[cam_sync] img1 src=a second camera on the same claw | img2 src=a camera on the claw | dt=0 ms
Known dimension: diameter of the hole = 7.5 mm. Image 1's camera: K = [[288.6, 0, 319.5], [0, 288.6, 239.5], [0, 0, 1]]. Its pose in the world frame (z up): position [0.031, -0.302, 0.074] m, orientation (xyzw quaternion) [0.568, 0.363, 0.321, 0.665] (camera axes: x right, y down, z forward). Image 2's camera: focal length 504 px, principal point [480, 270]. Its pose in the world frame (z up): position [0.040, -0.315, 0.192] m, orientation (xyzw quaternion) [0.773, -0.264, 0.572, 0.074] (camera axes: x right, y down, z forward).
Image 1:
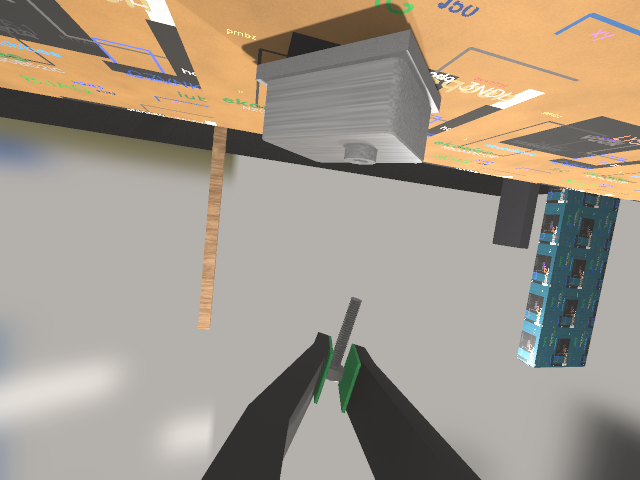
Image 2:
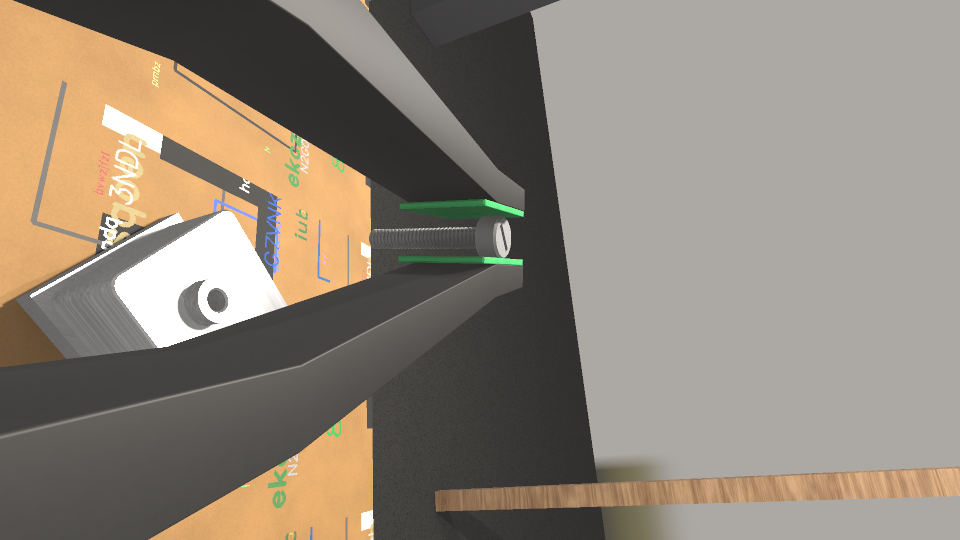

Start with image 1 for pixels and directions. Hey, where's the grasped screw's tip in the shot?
[356, 298]
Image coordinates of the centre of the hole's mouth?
[359, 161]
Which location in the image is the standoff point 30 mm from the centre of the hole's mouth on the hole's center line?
[352, 220]
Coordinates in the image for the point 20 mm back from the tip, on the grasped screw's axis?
[344, 336]
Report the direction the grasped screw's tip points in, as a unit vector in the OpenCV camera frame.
[0.32, -0.95, 0.00]
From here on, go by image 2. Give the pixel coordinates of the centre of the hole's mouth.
[217, 300]
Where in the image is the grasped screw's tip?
[374, 239]
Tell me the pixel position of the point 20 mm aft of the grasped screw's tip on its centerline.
[432, 238]
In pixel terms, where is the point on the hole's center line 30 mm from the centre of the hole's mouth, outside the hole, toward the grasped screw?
[285, 285]
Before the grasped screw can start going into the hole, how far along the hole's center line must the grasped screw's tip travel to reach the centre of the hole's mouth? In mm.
69.2 mm
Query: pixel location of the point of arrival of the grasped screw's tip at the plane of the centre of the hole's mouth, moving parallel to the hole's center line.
[202, 281]
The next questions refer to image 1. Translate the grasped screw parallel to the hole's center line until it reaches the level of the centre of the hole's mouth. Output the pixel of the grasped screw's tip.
[375, 161]
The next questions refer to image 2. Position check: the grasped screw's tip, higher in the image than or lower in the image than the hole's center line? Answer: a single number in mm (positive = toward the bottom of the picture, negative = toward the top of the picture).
-7.7
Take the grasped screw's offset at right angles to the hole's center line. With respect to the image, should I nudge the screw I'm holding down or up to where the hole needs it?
down
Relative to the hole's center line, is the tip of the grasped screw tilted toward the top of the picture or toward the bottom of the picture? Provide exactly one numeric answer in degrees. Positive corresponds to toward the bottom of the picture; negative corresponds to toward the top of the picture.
-11
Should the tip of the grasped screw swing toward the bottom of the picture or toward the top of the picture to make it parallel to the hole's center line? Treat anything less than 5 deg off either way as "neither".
Down
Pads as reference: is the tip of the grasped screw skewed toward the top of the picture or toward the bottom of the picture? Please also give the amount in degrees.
0 deg
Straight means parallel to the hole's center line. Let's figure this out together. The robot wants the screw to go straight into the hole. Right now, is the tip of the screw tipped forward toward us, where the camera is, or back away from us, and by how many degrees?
Back away from us, 7 degrees.
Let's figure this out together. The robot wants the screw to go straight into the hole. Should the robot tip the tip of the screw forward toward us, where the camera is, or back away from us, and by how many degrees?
Forward toward us, 7 degrees.
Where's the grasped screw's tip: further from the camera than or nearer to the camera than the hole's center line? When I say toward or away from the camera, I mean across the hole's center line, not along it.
Nearer
